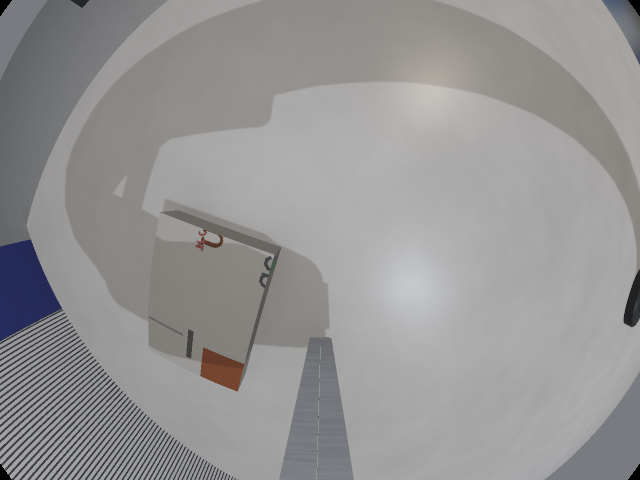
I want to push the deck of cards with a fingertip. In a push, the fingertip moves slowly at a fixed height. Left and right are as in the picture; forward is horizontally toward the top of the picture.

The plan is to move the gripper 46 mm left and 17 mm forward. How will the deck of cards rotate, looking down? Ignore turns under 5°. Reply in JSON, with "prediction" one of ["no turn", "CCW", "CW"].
{"prediction": "no turn"}

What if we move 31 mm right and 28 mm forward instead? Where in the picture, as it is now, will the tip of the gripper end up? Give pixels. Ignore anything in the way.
(379, 299)
